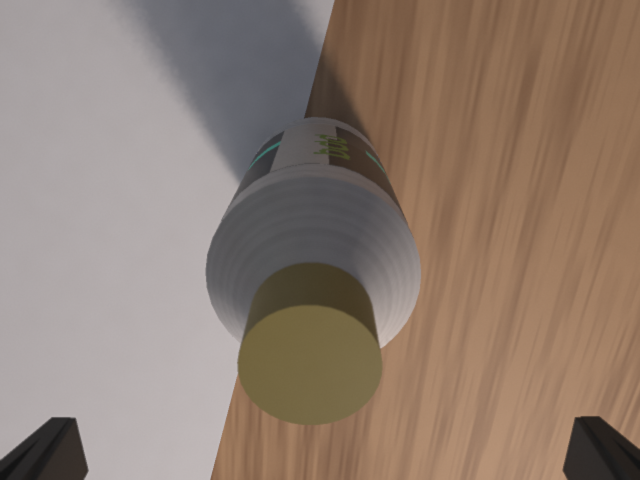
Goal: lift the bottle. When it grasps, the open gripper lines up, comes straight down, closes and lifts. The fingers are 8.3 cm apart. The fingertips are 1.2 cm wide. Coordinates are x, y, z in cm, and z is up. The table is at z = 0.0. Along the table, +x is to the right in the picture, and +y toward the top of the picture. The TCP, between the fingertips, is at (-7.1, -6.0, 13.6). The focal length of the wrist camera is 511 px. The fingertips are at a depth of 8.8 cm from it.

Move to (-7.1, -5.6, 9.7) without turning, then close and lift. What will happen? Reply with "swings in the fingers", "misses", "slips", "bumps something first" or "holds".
holds
